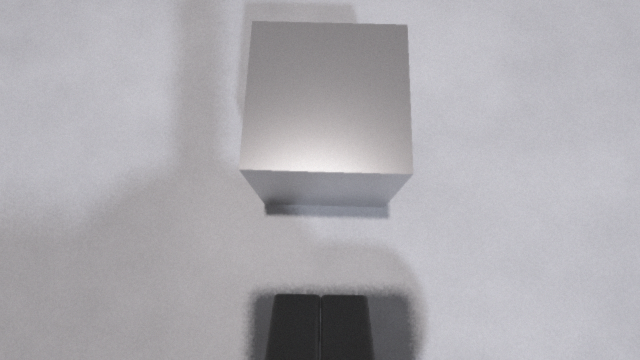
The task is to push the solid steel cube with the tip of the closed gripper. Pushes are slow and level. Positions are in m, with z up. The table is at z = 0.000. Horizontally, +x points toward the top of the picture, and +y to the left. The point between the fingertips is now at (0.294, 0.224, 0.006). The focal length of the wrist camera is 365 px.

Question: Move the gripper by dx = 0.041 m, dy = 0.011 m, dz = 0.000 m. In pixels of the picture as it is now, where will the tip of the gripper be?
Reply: (285, 170)

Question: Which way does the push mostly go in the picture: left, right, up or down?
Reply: up

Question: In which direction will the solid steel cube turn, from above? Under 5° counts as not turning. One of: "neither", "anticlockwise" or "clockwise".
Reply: clockwise

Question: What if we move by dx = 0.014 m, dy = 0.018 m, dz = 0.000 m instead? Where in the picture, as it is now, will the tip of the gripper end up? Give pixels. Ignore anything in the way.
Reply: (261, 255)

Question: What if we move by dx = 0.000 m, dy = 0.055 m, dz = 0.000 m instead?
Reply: (132, 303)
